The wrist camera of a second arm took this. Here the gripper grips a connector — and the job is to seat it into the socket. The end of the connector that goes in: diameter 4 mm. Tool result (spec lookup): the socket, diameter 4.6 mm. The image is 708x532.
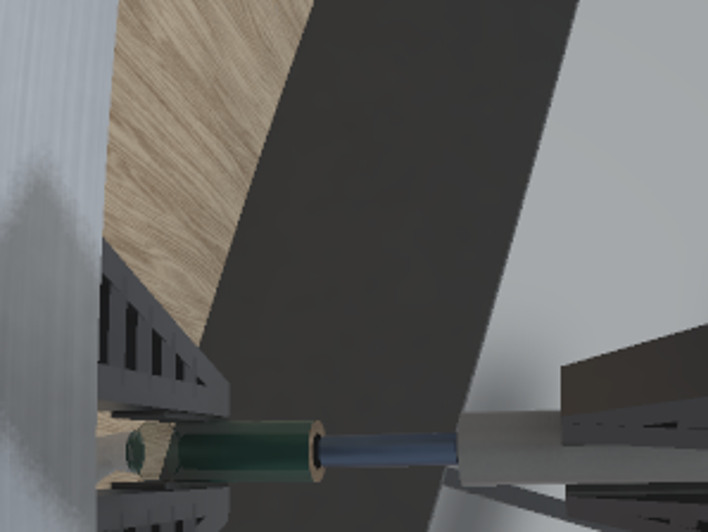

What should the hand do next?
It's lined up and straight, so slide it straight in.
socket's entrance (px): (317, 451)
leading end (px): (318, 451)
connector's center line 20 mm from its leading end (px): (479, 448)
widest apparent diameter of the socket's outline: 37 px
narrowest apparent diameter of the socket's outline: 11 px
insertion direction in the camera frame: [-0.97, 0.00, 0.22]
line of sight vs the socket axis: 73°

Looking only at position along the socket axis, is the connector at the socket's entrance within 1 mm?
yes
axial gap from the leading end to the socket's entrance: 0.2 mm
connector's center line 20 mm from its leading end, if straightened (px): (478, 450)
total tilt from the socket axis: 2°
